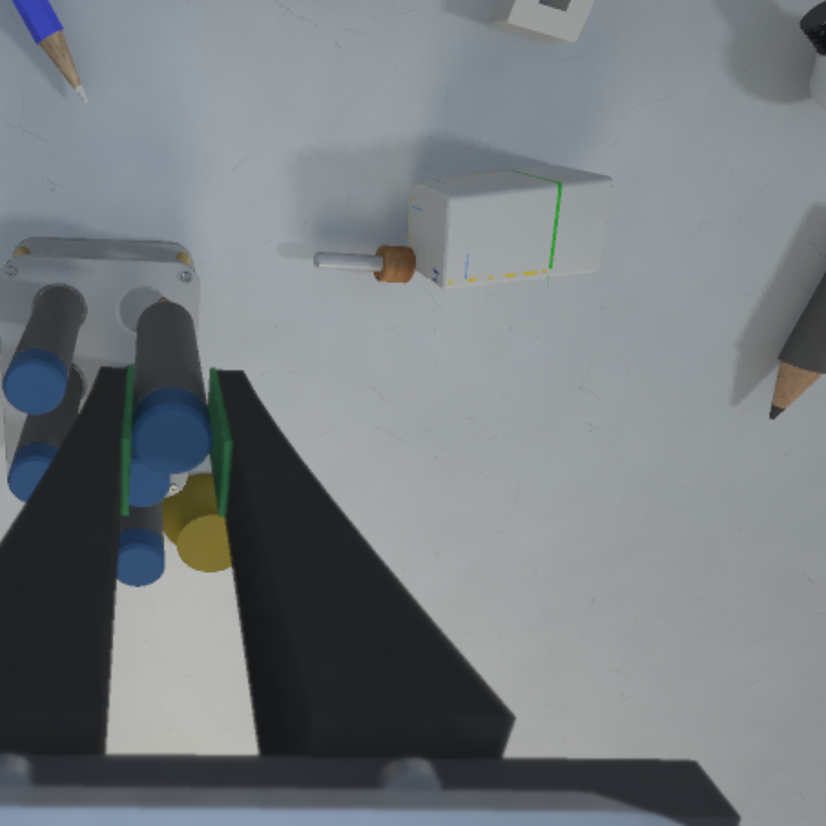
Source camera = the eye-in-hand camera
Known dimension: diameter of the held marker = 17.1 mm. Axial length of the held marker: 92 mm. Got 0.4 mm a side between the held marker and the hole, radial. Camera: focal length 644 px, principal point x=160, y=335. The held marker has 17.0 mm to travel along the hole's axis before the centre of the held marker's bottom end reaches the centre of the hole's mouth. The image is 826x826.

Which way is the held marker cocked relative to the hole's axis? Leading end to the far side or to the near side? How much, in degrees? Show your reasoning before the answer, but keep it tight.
If it were straight, the held marker would be seen about 19° from end-on
It's seen about 19° from end-on
Its tail end leans 19 - 19 = 0°
Answer: 0 degrees
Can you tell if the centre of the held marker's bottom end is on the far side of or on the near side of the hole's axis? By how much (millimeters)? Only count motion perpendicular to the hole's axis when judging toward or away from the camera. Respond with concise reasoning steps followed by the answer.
Leading end at x=163, y=299, hole at x=143, y=311
Gap along the axis ≈ 17.0 mm
Pushed straight in, it lands at x=161, y=284
Its miss has a component of 26.4 px to the near side
Scale that way ≈ 2.59 px/mm
Offset = 26.4 / 2.59 = 10.2 mm
Answer: near side, 10.2 mm
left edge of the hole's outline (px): x=118, y=313
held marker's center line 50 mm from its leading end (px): x=167, y=359
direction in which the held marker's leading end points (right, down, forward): [-0.01, -0.38, 0.93]
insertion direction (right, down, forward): [-0.03, -0.37, 0.93]
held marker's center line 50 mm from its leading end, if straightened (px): x=171, y=359
